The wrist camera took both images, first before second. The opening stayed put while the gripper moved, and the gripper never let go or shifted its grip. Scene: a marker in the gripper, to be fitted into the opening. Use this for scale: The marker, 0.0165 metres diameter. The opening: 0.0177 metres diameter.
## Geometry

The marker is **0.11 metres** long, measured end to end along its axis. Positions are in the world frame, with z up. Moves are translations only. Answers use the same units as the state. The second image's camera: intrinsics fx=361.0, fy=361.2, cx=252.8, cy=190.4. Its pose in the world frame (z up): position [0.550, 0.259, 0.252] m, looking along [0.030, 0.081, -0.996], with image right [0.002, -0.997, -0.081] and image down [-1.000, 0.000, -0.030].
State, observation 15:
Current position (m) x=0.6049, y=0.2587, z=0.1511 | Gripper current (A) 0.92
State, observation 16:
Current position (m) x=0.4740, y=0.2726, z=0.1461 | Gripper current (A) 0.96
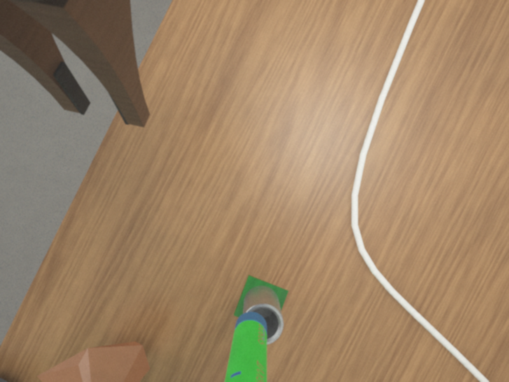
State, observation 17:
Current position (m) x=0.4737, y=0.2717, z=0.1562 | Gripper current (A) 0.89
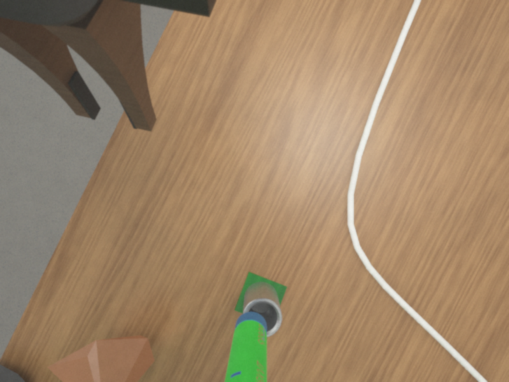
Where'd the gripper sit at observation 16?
x=0.4740, y=0.2726, z=0.1461

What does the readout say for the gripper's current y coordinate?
0.2717

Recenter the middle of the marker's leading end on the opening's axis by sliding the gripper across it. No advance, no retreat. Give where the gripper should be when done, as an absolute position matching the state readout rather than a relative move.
x=0.4707, y=0.2653, z=0.1556
